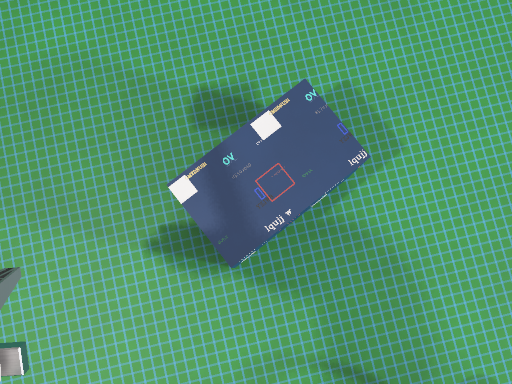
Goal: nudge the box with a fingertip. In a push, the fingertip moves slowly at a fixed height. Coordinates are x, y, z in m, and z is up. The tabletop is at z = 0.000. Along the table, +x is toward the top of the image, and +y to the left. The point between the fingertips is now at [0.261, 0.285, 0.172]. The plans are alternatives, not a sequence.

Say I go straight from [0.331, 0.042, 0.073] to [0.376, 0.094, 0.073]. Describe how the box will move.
It slides, and turns counterclockwise by about 30° (seen from above).

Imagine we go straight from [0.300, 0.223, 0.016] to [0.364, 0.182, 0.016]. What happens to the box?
It slides, and turns clockwise by about 25° (seen from above).

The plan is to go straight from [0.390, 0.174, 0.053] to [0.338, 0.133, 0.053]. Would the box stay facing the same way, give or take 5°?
Yes.

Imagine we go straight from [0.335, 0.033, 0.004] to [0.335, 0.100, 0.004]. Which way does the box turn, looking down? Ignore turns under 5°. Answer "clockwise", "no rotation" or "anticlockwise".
anticlockwise

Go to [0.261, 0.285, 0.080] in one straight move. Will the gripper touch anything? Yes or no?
No

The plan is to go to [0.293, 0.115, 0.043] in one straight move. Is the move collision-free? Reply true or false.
false

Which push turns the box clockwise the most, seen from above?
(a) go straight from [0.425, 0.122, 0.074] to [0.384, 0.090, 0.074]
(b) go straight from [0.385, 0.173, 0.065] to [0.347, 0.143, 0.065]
(a)
